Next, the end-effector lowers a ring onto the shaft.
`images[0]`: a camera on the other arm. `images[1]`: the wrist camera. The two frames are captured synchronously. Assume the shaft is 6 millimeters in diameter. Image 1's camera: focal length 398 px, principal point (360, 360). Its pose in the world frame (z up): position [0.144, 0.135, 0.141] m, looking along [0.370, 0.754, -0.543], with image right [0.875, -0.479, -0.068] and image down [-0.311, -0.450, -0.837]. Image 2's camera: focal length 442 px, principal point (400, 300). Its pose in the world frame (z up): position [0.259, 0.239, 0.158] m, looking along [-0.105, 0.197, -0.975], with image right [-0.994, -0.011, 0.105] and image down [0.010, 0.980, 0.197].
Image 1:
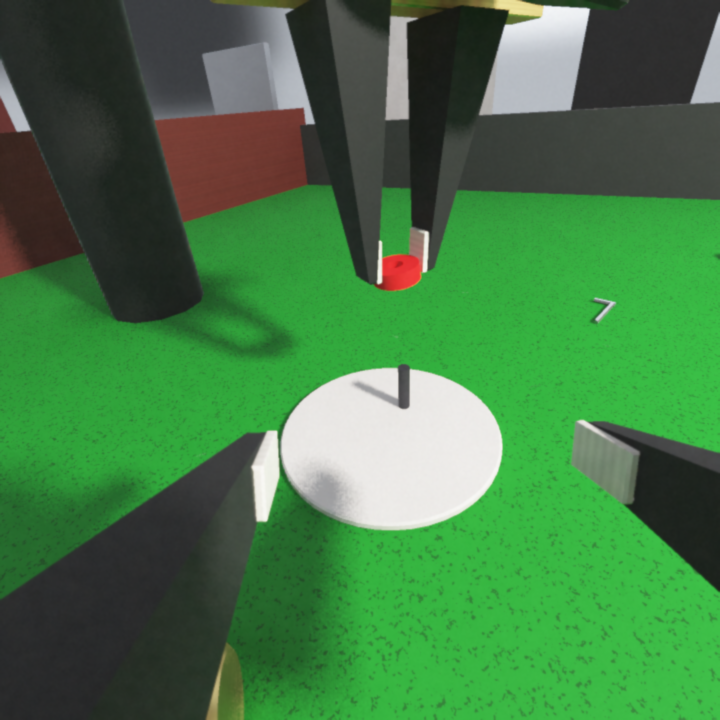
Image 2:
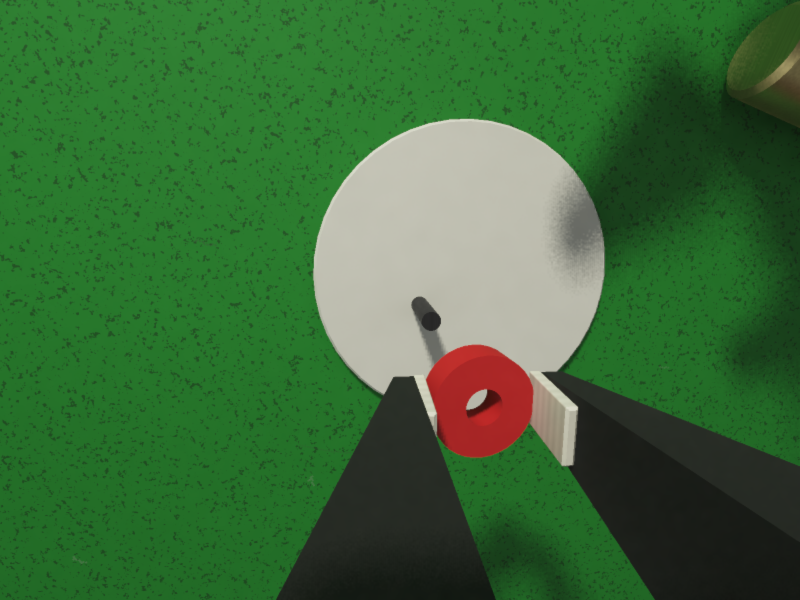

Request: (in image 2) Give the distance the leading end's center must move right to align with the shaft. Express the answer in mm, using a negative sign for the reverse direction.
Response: -0.4
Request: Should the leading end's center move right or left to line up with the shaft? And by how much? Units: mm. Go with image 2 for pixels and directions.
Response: left, 0.4 mm
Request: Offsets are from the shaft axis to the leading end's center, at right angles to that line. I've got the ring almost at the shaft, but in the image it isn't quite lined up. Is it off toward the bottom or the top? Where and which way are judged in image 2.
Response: bottom
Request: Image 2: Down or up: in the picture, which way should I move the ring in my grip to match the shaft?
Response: up
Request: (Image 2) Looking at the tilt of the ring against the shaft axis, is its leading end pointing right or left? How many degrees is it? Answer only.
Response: left, 7 degrees
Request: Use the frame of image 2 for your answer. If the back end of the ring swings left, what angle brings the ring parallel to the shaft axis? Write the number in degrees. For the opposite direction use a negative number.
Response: +7
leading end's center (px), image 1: (396, 279)
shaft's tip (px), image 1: (403, 367)
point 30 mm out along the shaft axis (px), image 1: (403, 312)
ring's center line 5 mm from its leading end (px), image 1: (395, 269)
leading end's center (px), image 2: (470, 392)
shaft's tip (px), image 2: (431, 321)
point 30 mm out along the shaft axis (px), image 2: (453, 352)
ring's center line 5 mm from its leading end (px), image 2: (479, 402)
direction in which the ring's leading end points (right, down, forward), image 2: [-0.23, -0.20, 0.95]
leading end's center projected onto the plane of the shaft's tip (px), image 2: (432, 334)
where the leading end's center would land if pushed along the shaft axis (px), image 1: (398, 363)
